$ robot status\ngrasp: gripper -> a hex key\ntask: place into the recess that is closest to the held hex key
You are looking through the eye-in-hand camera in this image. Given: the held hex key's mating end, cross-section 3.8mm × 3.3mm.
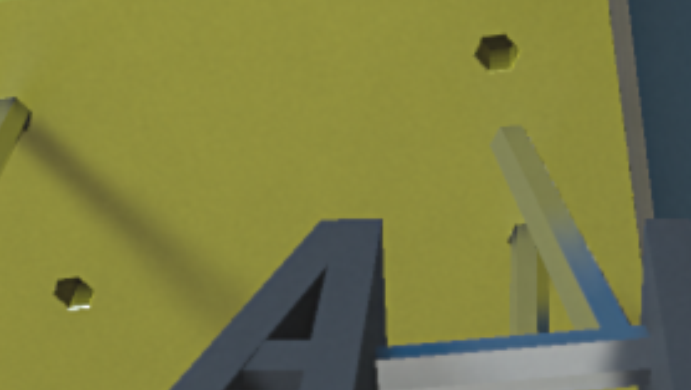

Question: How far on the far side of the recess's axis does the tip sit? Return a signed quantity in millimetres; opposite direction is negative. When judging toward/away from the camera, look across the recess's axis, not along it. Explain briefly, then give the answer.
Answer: Tip at x=510, y=142, recess at x=497, y=53
Gap along the axis ≈ 14.5 mm
Pushed straight in, it lands at x=511, y=63
Its miss has a component of 10.0 px away from the camera
Scale that way ≈ 9.33 px/mm
Offset = 10.0 / 9.33 = 1.1 mm
Answer: +1.1

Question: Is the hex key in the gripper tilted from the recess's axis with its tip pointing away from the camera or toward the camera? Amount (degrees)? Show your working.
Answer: Tip at x=510, y=142
30 mm back along its center line: x=577, y=276
If it were straight, that would be at x=508, y=359
The difference has a component of 75.1 px toward the camera
At about 11.32 px/mm, that's 75.1 / 11.32 = 6.6 mm
Its tail end leans asin(6.6 / 30) = 13° that way, so its tip points away from the camera
Answer: 13 degrees away

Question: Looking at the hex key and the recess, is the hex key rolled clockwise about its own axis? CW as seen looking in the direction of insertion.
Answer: Yes

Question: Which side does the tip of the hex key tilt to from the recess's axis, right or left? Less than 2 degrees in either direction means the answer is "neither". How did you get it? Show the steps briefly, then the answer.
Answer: Tip at x=510, y=142
30 mm back along its center line: x=577, y=276
If it were straight, that would be at x=508, y=359
The difference has a component of 66.5 px right
At about 14.16 px/mm, that's 66.5 / 14.16 = 4.7 mm
Its tail end leans asin(4.7 / 30) = 9° that way, so its tip points left
Answer: Left

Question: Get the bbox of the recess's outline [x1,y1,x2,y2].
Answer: [475, 35, 518, 71]

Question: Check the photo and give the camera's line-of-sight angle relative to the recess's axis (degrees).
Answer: 28

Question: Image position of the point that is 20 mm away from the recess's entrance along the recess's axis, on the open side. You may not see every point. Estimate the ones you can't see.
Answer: x=494, y=165

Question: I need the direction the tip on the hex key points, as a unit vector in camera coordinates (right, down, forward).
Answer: [-0.16, -0.32, 0.93]
